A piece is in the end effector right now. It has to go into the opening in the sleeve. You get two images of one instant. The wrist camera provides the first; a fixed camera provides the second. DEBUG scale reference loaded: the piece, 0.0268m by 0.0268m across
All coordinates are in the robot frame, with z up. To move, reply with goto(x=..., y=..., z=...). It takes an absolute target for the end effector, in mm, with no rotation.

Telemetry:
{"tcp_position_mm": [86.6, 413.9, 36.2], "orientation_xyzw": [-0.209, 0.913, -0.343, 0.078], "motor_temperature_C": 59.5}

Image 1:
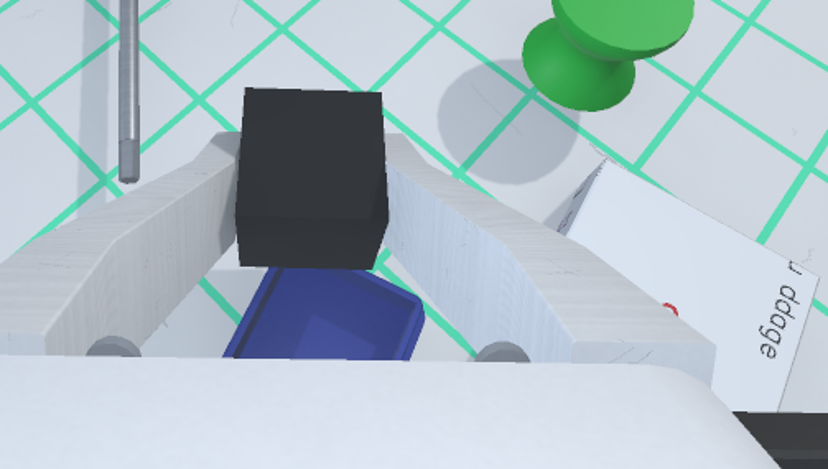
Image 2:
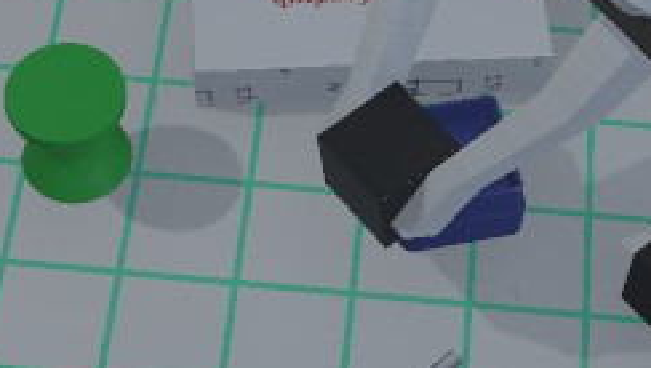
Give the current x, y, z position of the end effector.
[86.6, 413.9, 36.2]
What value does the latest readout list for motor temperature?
59.5 C
